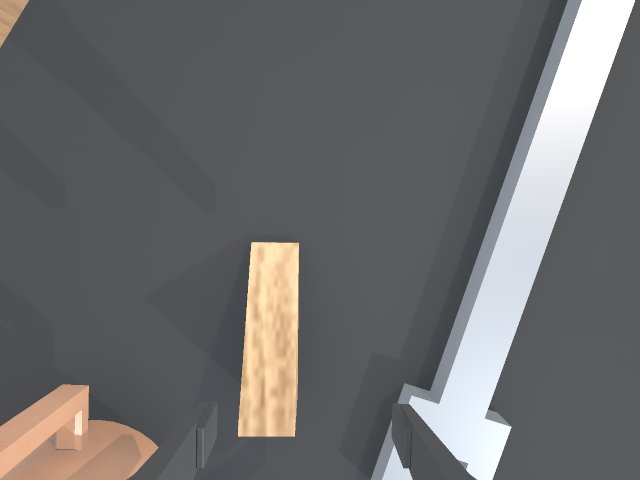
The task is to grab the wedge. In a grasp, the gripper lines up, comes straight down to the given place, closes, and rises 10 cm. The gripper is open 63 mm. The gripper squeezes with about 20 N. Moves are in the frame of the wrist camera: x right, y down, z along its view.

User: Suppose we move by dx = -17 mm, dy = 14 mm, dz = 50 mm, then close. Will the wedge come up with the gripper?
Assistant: Yes
